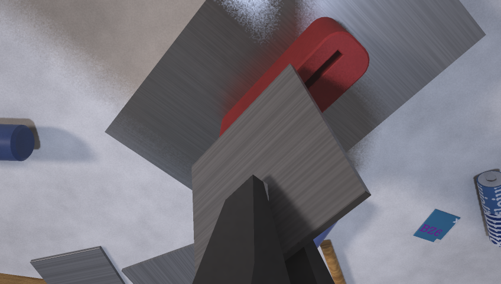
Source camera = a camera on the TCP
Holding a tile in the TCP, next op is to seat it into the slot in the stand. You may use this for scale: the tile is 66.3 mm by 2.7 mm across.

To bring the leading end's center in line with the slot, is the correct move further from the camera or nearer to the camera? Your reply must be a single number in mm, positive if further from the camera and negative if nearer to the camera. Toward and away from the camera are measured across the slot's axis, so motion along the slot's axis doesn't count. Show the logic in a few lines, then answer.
Leading end at (239, 120), slot at (283, 108)
Gap along the axis ≈ 3.7 mm
Pushed straight in, it lands at (239, 116)
Its miss has a component of 4.9 px further from the camera
Scale that way ≈ 2.04 px/mm
Offset = 4.9 / 2.04 = 2.4 mm
Final answer: -2.4

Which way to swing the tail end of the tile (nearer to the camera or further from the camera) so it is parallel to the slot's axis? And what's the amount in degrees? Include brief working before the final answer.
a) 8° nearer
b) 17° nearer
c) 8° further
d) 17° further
If it were straight, the tile would be seen about 26° from end-on
It's seen about 34° from end-on
Its tail end leans 34 - 26 = 8° further from the camera, so its leading end points nearer to the camera
Final answer: a

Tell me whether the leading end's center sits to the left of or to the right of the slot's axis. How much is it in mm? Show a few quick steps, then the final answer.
Leading end at (239, 120), slot at (283, 108)
Gap along the axis ≈ 3.7 mm
Pushed straight in, it lands at (239, 116)
Its miss has a component of 44.9 px to the left
Scale that way ≈ 2.23 px/mm
Offset = 44.9 / 2.23 = 20.1 mm
Final answer: 20.1 mm left

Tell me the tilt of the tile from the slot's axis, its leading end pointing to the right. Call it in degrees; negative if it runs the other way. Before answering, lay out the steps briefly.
Leading end at (239, 120)
30 mm back along its center line: (249, 163)
If it were straight, that would be at (236, 155)
The difference has a component of 11.6 px to the right
At about 2.69 px/mm, that's 11.6 / 2.69 = 4.3 mm
Its tail end leans asin(4.3 / 30) = 8° that way, so its leading end points to the left
Final answer: -8
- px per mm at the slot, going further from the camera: 2.1
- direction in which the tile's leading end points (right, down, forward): [-0.15, -0.59, 0.79]
